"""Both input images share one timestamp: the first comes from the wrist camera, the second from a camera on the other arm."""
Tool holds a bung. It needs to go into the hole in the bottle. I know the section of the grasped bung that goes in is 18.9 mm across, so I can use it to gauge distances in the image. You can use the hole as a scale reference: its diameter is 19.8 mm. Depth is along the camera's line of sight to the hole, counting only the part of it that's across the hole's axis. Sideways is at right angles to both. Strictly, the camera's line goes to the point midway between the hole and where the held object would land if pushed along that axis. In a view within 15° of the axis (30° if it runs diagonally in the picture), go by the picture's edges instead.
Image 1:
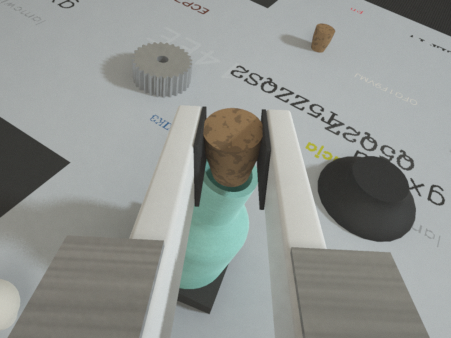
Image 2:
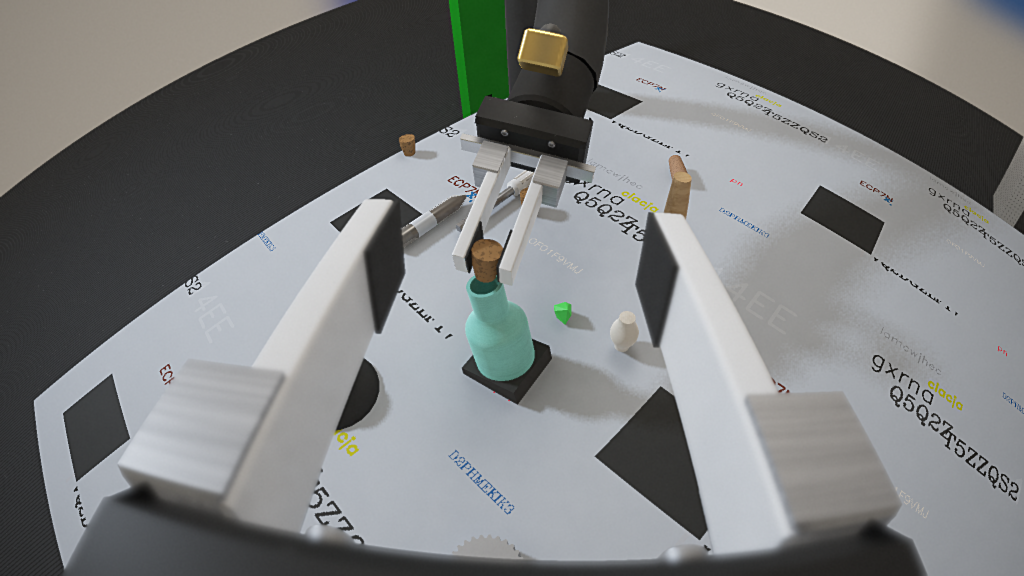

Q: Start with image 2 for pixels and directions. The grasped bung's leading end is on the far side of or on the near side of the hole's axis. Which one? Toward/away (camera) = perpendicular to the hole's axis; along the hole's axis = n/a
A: Far side
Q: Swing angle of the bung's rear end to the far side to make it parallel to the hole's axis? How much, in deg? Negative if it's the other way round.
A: 9
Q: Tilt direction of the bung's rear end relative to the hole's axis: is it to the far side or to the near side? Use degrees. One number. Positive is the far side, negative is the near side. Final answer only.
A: -9
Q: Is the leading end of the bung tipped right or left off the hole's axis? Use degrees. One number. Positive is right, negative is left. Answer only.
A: -13
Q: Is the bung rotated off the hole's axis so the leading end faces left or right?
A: Left
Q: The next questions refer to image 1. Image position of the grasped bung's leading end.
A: (231, 171)
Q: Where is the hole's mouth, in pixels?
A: (229, 170)
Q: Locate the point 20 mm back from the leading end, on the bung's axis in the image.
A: (232, 135)
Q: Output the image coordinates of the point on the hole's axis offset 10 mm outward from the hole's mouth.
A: (237, 155)
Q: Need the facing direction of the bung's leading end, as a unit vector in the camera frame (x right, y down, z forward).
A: [-0.02, 0.61, 0.79]
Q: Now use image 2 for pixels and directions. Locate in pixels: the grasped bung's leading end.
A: (485, 274)
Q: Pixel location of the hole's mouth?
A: (484, 284)
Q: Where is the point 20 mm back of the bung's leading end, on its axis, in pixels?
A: (487, 253)
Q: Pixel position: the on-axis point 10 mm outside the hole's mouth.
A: (481, 273)
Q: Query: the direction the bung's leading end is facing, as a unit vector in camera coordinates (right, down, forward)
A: [-0.09, 0.65, 0.75]
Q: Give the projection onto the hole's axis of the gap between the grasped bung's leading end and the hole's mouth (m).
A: 0.0051 m
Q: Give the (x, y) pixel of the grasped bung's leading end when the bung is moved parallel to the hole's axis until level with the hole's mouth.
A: (487, 280)
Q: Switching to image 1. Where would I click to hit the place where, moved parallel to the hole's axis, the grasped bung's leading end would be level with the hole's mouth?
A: (227, 178)
